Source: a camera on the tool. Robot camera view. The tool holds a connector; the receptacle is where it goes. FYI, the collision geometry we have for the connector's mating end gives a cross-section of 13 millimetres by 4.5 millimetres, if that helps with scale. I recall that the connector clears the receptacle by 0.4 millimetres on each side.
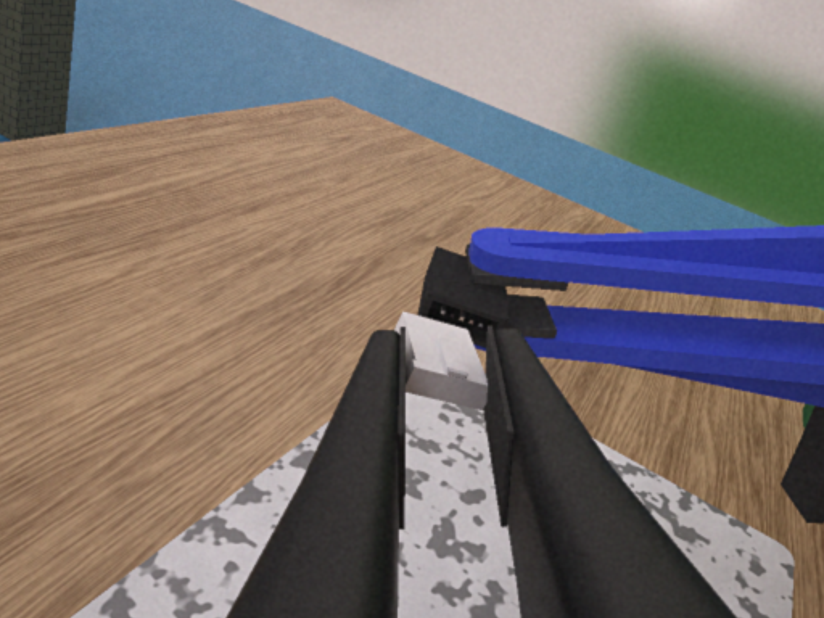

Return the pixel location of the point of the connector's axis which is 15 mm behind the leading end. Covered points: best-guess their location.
(446, 379)

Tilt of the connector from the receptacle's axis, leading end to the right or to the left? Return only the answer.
Left

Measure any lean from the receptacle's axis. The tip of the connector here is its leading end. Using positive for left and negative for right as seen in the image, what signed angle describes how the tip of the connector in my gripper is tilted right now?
14°

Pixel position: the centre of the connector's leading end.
(430, 329)

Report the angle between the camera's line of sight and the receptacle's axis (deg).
29°

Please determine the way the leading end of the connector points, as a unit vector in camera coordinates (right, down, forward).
[-0.20, -0.47, 0.86]

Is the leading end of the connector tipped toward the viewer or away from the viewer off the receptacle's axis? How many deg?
Toward, 3°

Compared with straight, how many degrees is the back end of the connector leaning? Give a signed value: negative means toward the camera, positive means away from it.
+3°

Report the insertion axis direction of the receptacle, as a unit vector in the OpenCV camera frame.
[0.05, -0.41, 0.91]

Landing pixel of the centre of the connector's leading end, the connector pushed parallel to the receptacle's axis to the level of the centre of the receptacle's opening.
(434, 305)

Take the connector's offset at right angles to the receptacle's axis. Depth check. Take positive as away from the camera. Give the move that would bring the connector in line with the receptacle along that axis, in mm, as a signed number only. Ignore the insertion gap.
+3

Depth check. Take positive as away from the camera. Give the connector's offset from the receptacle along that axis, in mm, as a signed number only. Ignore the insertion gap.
-3

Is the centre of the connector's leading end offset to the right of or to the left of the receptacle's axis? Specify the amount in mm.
Left, 6 mm

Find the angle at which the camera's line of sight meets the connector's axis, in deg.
35°

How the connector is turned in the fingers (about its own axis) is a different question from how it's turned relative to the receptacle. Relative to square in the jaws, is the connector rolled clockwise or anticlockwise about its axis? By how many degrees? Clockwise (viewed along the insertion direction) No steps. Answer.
Clockwise, 23°

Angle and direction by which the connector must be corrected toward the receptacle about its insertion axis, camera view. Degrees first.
5° counterclockwise

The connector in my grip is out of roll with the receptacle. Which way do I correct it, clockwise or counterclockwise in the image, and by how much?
Counterclockwise, by 5°.

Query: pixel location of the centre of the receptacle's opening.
(461, 322)
